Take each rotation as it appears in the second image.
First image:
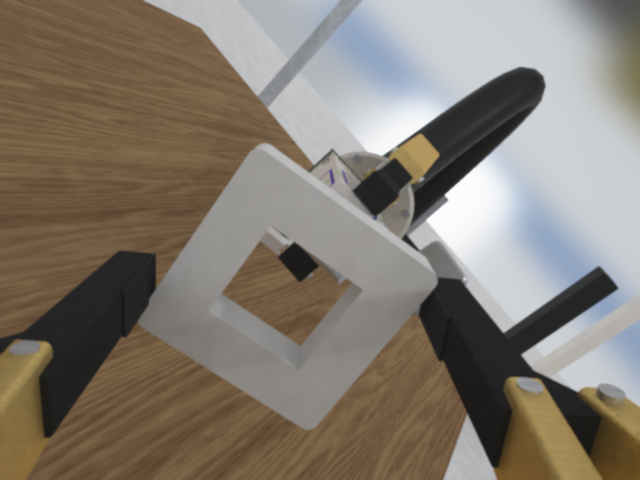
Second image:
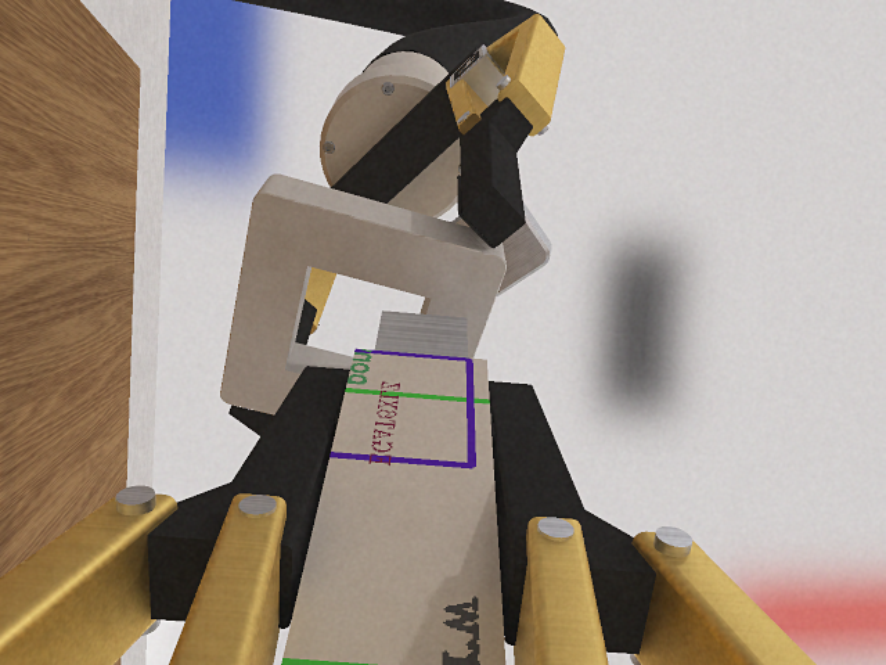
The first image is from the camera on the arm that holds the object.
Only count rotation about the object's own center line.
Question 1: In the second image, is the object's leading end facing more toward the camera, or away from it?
toward
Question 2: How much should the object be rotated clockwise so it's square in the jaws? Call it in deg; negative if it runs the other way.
31
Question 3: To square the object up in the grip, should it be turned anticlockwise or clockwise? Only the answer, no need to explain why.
clockwise
